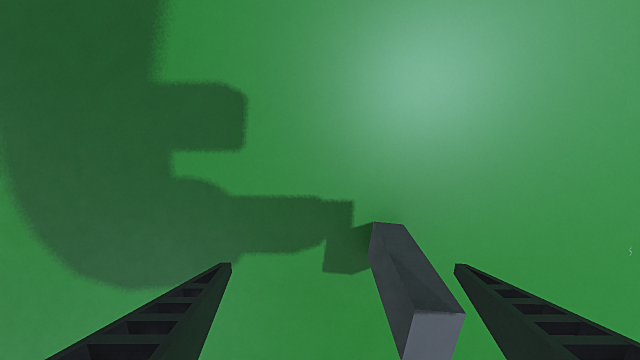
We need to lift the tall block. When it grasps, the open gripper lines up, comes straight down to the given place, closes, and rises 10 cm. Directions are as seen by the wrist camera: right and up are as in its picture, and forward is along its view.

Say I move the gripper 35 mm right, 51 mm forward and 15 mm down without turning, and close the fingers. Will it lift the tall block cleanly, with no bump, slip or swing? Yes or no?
Yes

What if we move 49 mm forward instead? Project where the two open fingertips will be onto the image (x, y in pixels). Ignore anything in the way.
(261, 237) and (408, 238)

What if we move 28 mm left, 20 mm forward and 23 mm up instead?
(180, 199) and (366, 201)

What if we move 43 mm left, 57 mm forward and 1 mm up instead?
(189, 233) and (329, 234)

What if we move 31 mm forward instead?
(253, 245) and (420, 246)

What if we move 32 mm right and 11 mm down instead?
(322, 298) and (544, 299)

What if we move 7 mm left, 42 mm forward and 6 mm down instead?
(246, 251) and (399, 252)
